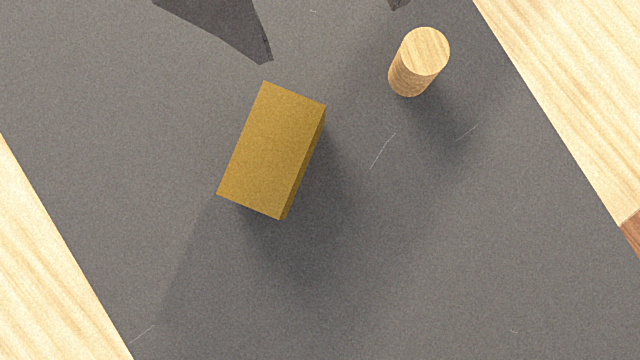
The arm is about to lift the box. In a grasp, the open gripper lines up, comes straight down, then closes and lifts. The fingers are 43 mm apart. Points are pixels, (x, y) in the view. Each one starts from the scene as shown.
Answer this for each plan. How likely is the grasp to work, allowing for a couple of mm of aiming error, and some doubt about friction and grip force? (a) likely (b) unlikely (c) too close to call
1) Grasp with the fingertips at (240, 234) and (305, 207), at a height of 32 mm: b
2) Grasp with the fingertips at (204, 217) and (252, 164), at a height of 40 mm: b
